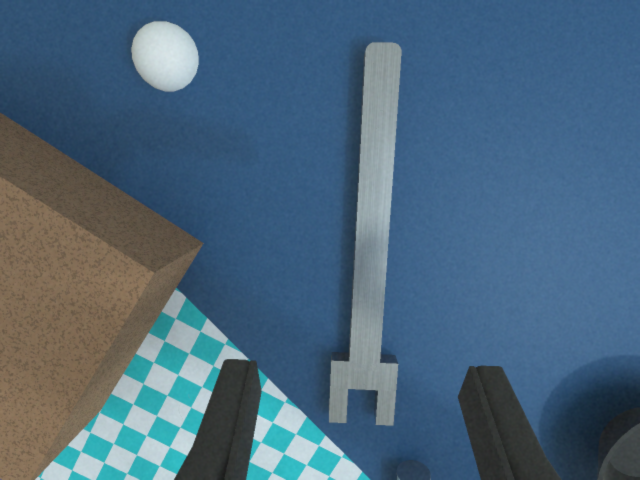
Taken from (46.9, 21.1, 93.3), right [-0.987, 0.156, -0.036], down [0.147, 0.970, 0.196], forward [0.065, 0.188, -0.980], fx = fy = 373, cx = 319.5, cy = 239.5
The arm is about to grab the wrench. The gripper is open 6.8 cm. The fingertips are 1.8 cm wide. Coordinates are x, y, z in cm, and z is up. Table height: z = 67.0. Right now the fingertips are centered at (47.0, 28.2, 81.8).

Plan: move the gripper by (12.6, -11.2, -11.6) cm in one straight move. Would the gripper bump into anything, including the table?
Yes

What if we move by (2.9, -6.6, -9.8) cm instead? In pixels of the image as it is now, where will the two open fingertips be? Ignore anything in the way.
(221, 182) and (341, 183)

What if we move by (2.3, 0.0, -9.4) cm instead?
(253, 292) and (368, 294)

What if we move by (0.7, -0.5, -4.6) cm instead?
(262, 312) and (411, 315)
